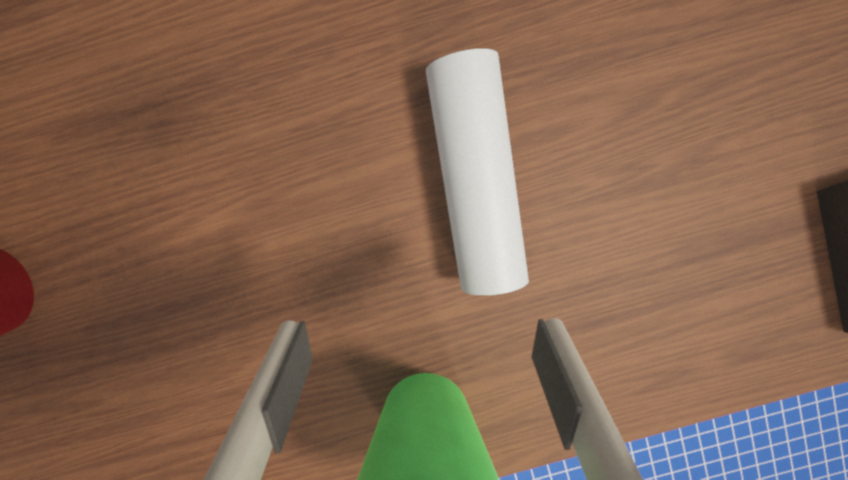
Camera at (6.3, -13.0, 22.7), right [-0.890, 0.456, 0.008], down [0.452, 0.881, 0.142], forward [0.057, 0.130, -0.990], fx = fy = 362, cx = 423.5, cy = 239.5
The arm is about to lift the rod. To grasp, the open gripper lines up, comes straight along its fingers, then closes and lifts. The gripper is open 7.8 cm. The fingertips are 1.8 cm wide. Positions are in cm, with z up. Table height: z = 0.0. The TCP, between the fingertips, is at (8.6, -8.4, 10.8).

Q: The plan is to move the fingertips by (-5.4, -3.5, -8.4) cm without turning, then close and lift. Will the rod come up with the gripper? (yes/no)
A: yes

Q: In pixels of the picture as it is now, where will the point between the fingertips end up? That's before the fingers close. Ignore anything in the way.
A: (479, 180)

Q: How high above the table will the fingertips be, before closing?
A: 2.4 cm

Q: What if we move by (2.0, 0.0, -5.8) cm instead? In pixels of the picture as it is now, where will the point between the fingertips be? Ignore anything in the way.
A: (387, 308)

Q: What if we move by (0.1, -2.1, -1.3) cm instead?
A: (393, 280)

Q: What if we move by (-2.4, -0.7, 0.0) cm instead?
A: (473, 290)

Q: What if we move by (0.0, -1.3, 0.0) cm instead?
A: (404, 307)
